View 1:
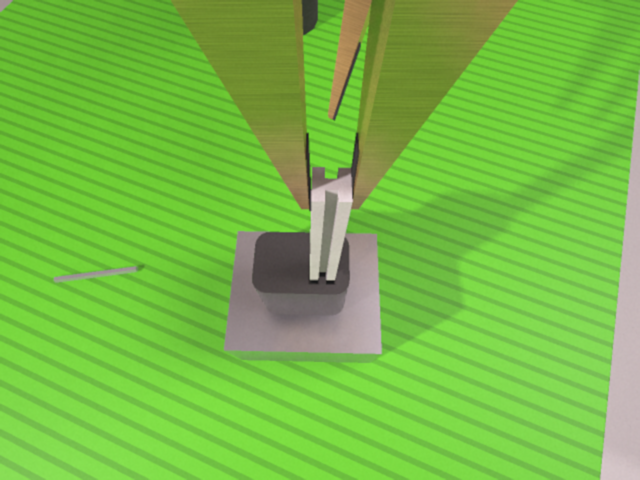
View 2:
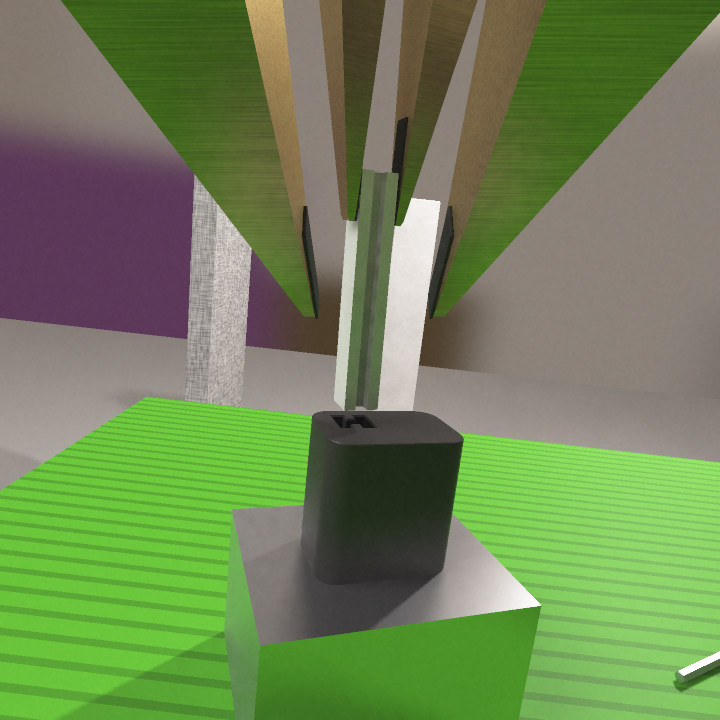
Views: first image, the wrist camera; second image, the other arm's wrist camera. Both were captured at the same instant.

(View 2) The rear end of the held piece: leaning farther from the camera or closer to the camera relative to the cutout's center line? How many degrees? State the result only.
1 degree closer
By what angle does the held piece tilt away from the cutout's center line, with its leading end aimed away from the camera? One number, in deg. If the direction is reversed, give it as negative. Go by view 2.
1
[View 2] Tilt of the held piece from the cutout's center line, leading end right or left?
Right
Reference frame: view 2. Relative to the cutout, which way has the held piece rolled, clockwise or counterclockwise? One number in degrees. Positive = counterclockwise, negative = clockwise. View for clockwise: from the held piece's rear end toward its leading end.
1
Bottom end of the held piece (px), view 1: (322, 267)
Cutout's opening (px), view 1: (322, 271)
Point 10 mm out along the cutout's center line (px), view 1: (322, 266)
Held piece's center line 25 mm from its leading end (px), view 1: (324, 252)
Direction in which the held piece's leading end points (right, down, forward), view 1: [-0.03, 0.39, 0.92]
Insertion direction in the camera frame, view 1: [0.00, 0.39, 0.92]
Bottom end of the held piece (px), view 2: (355, 404)
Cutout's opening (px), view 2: (353, 421)
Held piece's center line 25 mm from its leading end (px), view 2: (359, 347)
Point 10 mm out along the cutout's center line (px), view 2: (356, 398)
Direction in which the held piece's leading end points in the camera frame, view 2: [-0.08, 0.97, 0.22]
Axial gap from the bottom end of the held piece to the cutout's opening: 7 mm
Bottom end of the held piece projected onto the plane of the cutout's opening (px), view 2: (353, 421)
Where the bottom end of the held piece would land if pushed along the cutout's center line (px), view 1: (322, 271)
